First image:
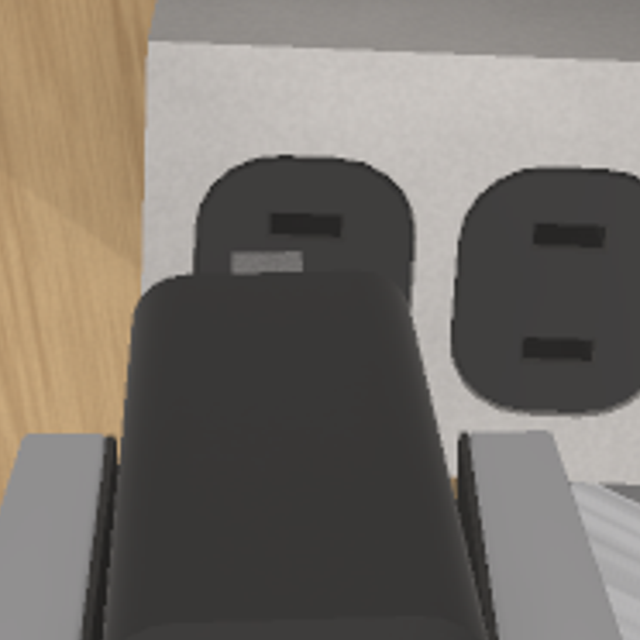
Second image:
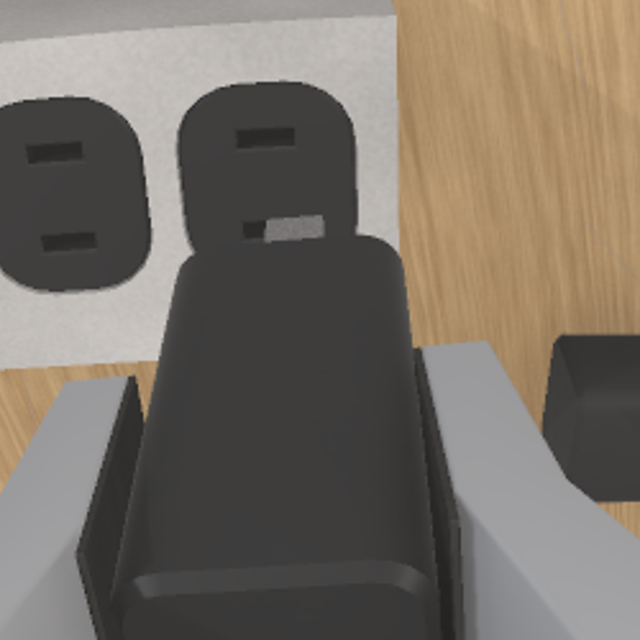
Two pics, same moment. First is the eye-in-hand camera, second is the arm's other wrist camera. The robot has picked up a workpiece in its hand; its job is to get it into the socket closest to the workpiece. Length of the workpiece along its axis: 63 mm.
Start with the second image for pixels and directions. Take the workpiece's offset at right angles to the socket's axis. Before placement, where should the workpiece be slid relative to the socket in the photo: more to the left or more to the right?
It should be slid more to the left.

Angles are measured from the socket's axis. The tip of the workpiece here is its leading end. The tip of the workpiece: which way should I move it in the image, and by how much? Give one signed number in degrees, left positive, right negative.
2°

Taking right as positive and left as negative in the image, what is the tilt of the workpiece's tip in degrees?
2°

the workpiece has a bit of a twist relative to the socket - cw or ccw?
ccw

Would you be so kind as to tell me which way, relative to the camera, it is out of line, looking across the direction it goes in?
Away from the camera
